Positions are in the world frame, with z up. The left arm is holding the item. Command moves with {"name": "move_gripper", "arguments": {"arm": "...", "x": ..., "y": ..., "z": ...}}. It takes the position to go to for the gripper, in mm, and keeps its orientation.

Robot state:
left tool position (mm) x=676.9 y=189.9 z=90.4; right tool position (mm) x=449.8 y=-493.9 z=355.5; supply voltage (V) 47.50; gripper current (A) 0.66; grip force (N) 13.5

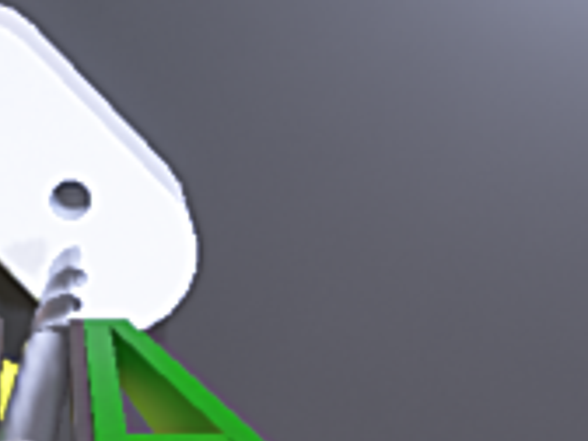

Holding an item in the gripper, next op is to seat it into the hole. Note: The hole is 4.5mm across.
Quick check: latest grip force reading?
13.5 N
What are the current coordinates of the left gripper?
x=676.9 y=189.9 z=90.4
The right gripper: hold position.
{"name": "move_gripper", "arguments": {"arm": "right", "x": 449.8, "y": -493.9, "z": 355.5}}
